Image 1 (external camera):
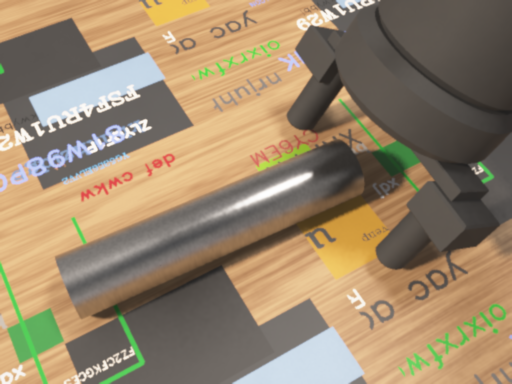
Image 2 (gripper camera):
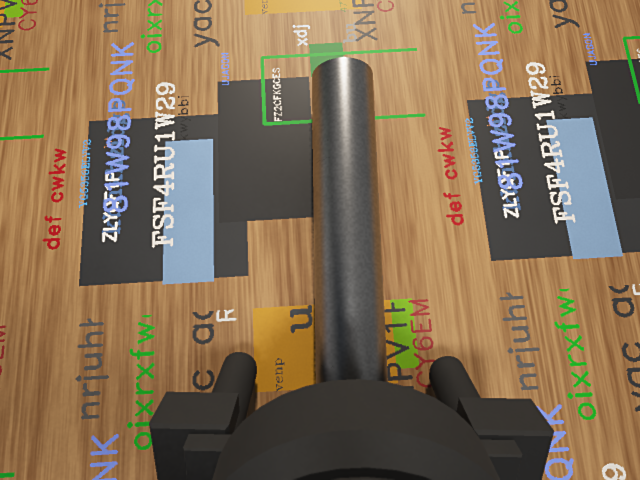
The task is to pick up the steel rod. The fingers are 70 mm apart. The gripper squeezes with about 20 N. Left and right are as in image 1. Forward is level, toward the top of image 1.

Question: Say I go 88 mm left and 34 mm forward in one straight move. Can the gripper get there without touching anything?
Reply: No.
